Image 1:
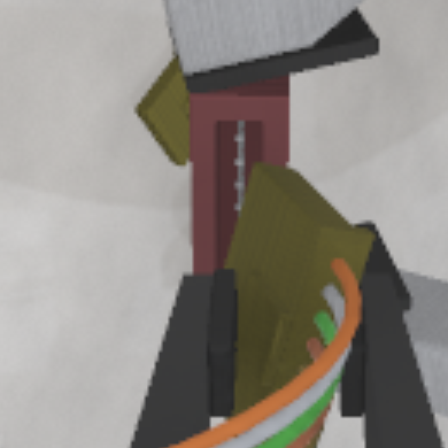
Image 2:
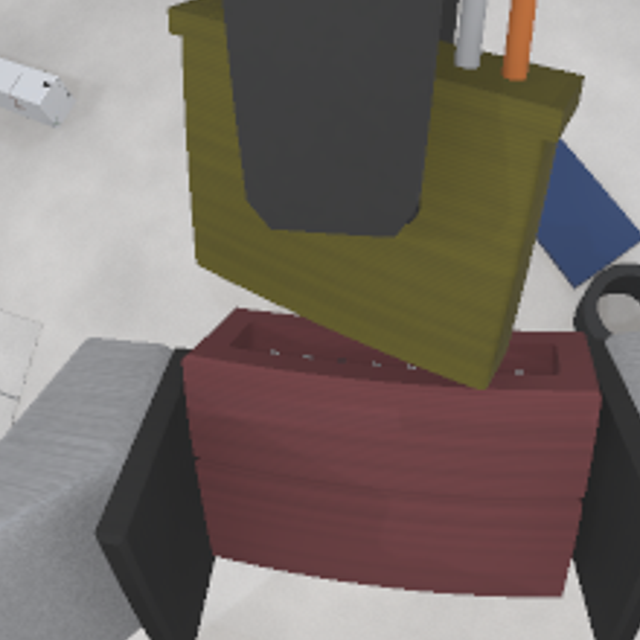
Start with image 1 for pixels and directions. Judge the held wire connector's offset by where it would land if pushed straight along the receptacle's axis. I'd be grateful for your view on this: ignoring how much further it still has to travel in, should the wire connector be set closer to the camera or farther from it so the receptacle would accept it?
closer
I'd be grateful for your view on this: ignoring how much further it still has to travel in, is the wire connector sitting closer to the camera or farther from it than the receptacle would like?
farther
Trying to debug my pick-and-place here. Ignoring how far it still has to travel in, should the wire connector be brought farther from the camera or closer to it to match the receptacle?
Closer
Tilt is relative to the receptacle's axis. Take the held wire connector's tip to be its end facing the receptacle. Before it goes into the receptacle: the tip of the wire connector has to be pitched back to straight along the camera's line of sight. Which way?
Toward the lens
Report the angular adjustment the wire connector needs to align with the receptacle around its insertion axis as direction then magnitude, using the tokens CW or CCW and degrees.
CCW 17
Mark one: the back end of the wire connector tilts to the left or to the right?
right
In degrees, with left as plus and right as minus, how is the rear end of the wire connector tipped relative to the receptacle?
-18°
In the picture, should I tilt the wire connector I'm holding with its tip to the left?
No
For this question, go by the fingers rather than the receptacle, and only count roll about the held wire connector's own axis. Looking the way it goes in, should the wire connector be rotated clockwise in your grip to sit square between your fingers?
No
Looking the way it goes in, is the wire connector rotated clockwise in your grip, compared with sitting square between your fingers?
Yes
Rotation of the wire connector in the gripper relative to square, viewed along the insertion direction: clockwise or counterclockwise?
Clockwise
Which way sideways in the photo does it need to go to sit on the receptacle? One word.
left
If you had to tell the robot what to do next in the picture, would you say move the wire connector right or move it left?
I'd say move it left.
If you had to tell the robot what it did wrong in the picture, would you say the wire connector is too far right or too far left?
I'd say it's too far right.
